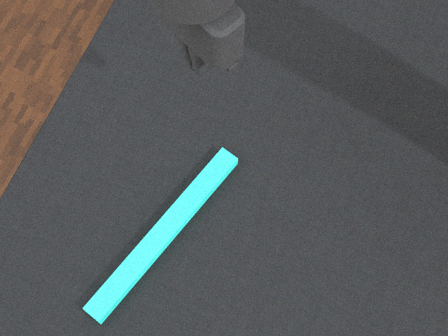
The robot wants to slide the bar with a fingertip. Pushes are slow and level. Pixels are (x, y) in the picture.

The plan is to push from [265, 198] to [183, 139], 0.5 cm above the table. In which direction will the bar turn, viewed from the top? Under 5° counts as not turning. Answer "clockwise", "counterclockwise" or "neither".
counterclockwise
